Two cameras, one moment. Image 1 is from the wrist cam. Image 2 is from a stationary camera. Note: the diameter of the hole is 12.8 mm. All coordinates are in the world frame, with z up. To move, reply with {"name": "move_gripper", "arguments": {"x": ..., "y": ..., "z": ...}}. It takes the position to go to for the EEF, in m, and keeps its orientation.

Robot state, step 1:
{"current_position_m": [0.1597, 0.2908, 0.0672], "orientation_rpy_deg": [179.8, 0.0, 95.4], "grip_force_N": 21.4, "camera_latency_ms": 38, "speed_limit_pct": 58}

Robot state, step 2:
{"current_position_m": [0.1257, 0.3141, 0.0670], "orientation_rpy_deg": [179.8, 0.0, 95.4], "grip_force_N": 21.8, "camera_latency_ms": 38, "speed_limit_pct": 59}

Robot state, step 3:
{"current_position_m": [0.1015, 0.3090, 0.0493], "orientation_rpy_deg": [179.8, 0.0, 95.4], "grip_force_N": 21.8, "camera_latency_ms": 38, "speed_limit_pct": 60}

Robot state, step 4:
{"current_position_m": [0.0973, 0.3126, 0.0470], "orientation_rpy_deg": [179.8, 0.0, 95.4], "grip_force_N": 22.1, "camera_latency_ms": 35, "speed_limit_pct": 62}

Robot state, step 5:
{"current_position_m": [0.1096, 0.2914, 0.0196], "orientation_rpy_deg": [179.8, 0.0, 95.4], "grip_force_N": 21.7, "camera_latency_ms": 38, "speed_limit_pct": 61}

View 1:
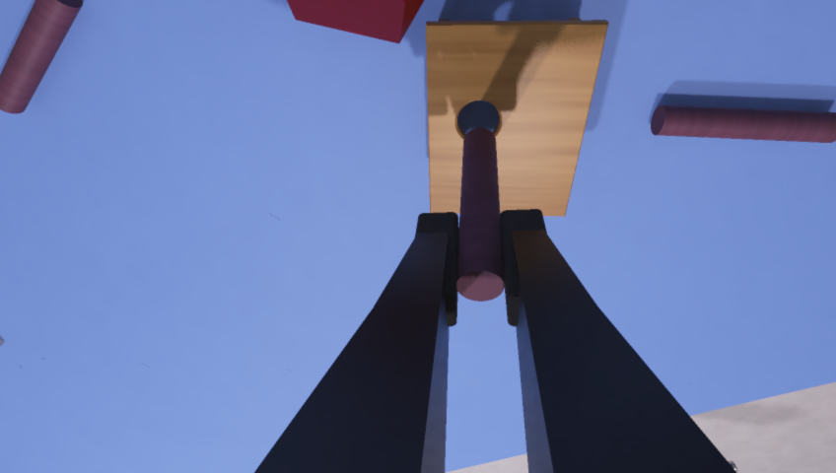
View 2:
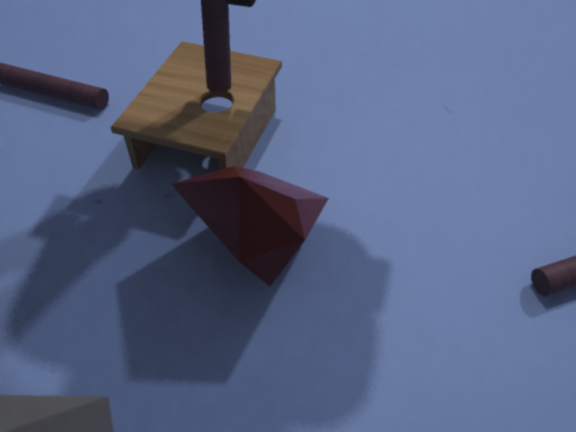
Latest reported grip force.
21.7 N
